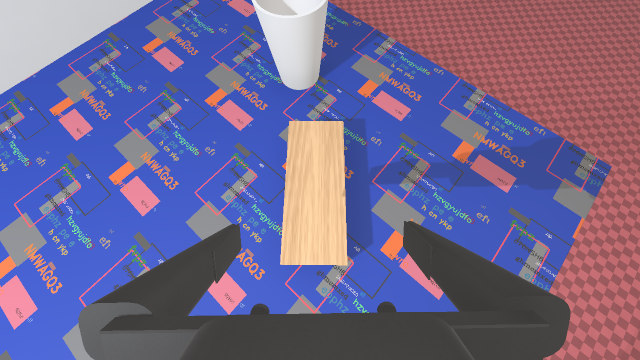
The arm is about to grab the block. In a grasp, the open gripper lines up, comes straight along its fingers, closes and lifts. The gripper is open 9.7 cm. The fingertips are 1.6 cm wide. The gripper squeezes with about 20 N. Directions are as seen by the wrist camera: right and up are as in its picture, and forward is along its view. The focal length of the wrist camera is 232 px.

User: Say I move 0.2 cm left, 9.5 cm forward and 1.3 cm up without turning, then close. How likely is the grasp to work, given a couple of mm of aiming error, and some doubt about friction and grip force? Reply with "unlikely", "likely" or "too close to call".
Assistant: unlikely

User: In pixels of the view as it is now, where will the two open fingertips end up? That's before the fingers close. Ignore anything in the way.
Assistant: [270, 200] and [366, 198]

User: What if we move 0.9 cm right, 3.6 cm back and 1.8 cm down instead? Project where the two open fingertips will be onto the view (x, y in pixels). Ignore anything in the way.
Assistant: [232, 296] and [451, 292]

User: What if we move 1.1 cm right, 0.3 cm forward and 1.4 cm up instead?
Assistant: [260, 212] and [419, 209]

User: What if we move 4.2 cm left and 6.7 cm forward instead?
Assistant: [218, 218] and [328, 216]

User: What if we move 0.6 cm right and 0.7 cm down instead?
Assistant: [250, 248] and [413, 245]
